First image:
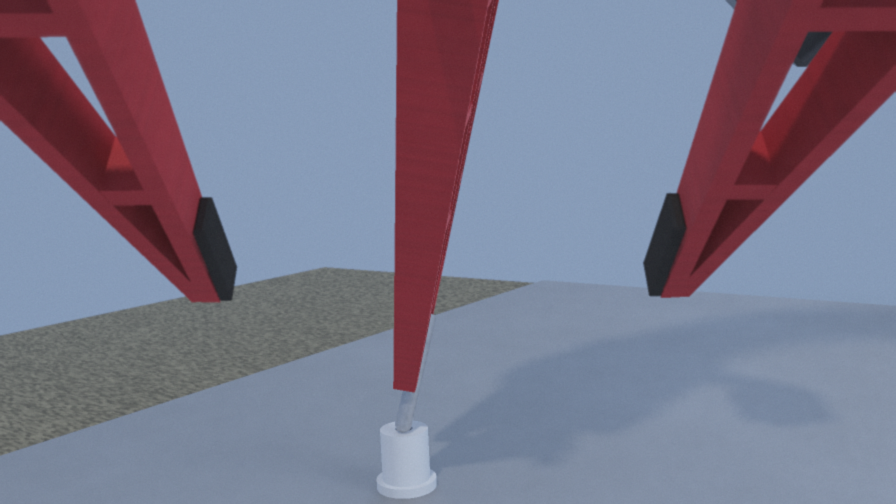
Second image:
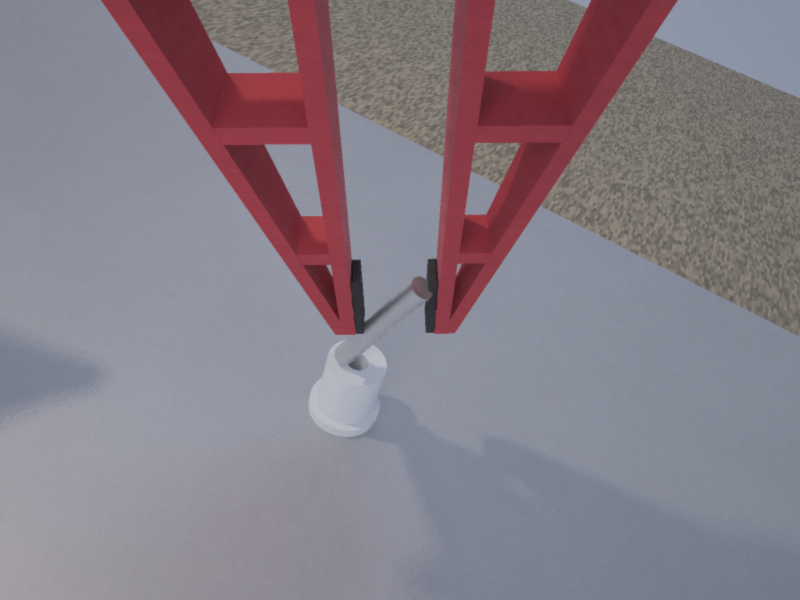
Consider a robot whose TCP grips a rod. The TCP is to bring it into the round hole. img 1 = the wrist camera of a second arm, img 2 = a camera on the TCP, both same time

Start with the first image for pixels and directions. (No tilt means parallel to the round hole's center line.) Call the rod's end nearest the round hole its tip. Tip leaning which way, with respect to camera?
Toward the camera.

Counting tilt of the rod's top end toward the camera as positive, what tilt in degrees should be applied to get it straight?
15°

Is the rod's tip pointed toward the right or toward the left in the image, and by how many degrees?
Toward the left, 16°

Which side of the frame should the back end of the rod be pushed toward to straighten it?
Left

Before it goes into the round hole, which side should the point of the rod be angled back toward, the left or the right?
It should be angled back toward the right.

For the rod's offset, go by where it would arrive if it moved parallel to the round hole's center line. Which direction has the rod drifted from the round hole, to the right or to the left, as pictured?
It has drifted to the left.

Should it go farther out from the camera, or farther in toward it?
Farther out from the camera, 5 mm.
